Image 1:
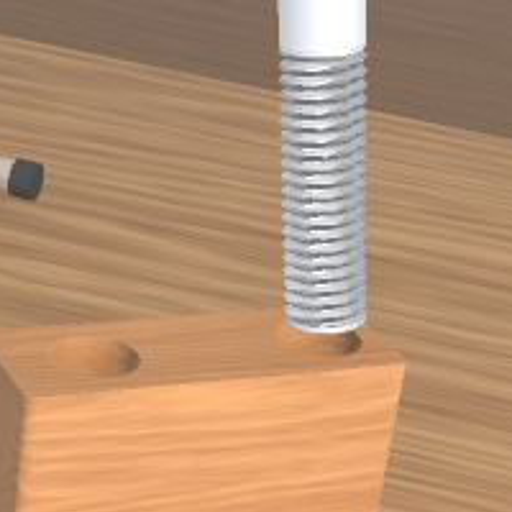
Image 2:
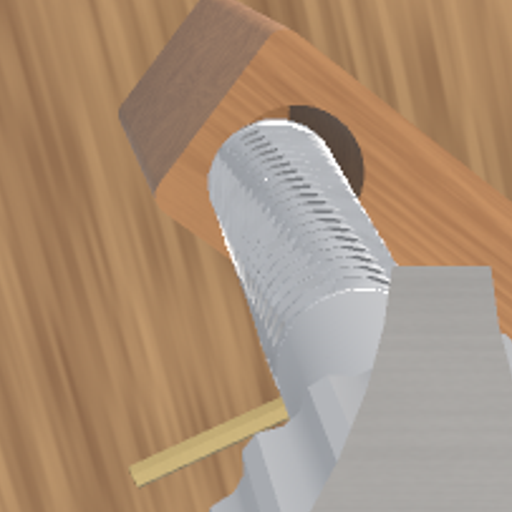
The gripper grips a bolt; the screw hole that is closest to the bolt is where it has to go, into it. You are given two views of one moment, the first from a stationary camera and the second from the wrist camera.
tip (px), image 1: (325, 320)
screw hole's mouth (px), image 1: (317, 337)
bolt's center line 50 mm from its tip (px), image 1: (323, 111)
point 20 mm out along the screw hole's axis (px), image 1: (330, 258)
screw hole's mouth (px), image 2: (296, 173)
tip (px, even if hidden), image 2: (272, 179)
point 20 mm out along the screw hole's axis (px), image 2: (318, 196)
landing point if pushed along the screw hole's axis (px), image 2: (269, 176)
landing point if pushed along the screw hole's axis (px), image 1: (323, 331)

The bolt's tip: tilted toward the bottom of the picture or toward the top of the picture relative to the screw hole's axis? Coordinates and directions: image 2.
up

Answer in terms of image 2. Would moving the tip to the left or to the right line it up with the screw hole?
right

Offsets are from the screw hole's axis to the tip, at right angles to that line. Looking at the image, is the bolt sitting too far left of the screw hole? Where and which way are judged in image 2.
Yes

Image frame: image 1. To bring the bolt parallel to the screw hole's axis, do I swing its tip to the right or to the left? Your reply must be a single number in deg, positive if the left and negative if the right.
9.6

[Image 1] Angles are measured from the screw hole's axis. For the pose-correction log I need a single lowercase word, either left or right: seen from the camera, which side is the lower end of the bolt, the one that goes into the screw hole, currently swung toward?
right

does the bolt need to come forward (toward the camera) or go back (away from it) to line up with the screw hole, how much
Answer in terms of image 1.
forward, 4 mm

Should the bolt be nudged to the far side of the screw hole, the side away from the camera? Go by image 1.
No
